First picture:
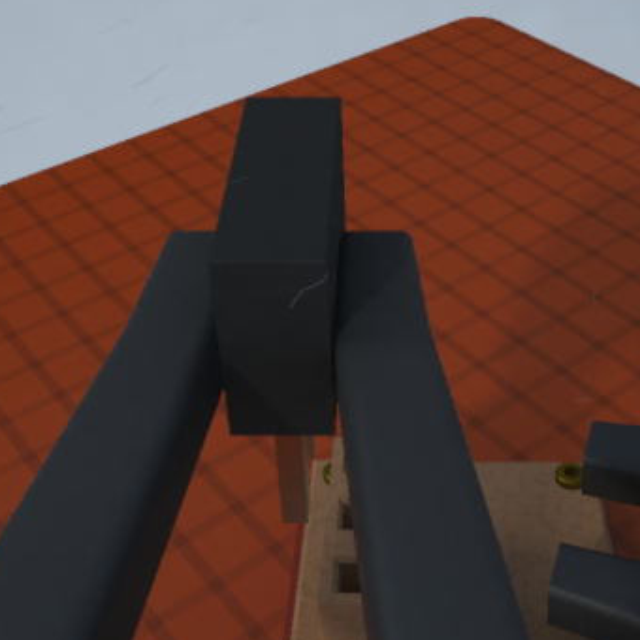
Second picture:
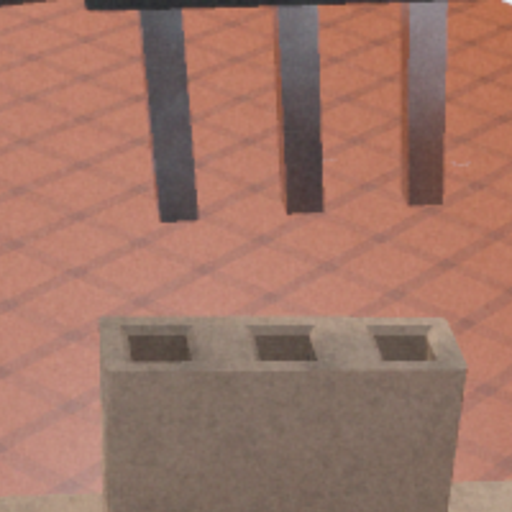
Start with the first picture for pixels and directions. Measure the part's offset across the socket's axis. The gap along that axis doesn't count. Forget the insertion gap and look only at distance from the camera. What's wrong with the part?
Too far from the camera.

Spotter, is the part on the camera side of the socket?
No

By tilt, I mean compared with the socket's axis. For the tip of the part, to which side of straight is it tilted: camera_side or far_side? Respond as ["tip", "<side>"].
["tip", "far_side"]

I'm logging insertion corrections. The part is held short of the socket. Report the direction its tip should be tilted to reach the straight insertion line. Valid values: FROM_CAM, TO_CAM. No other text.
TO_CAM

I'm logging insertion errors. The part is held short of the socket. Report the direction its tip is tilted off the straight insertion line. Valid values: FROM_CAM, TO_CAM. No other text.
FROM_CAM

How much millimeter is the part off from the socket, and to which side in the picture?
8.3 mm to the left

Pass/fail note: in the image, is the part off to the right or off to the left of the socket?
Off to the left

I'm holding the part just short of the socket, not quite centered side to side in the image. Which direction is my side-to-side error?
Leftward.
